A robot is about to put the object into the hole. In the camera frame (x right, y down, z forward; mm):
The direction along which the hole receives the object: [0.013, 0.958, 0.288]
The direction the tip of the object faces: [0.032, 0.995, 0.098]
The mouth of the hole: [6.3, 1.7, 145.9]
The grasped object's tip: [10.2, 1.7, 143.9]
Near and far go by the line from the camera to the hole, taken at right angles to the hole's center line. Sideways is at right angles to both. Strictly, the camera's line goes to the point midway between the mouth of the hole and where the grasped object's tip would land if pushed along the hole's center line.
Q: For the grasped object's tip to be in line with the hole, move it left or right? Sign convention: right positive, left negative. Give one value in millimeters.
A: -4

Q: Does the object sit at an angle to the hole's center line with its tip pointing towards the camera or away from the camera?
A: towards

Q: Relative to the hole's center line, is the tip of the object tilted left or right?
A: right

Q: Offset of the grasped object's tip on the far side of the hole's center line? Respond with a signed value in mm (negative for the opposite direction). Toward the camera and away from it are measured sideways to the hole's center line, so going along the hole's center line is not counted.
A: -2
